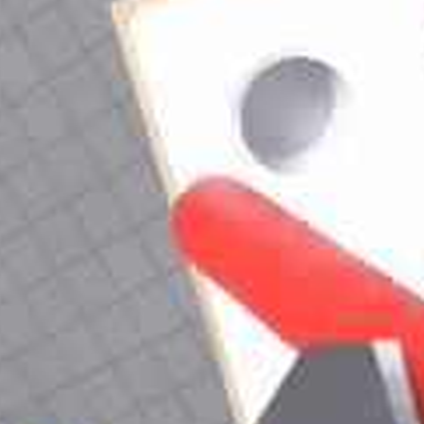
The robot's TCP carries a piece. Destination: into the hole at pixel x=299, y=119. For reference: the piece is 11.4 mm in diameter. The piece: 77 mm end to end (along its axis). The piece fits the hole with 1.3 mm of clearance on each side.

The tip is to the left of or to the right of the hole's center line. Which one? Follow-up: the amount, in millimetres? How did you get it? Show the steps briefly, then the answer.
Tip at (215, 221), hole at (299, 119)
Gap along the axis ≈ 1.7 mm
Pushed straight in, it lands at (214, 218)
Its miss has a component of 84.3 px left
Scale that way ≈ 8.4 px/mm
Offset = 84.3 / 8.4 = 10.0 mm
Answer: 10.0 mm left

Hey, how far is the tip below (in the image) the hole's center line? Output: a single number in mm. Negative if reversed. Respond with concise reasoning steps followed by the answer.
Tip at (215, 221), hole at (299, 119)
Gap along the axis ≈ 1.7 mm
Pushed straight in, it lands at (214, 218)
Its miss has a component of 98.8 px toward the bottom of the picture
Scale that way ≈ 8.59 px/mm
Offset = 98.8 / 8.59 = 11.5 mm
Answer: 11.5

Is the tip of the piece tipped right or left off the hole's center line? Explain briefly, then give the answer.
Tip at (215, 221)
50 mm back along its center line: (396, 356)
If it were straight, that would be at (255, 318)
The difference has a component of 146.2 px right
At about 11.12 px/mm, that's 146.2 / 11.12 = 13.1 mm
Its tail end leans asin(13.1 / 50) = 15° that way, so its tip points left
Answer: left

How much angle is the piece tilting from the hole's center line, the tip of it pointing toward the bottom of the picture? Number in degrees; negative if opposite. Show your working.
Tip at (215, 221)
50 mm back along its center line: (396, 356)
If it were straight, that would be at (255, 318)
The difference has a component of 46.1 px toward the bottom of the picture
At about 10.95 px/mm, that's 46.1 / 10.95 = 4.2 mm
Its tail end leans asin(4.2 / 50) = 5° that way, so its tip points toward the top of the picture
Answer: -5

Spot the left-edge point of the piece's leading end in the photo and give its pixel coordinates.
(169, 224)

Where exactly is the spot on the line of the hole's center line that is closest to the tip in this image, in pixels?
(301, 120)
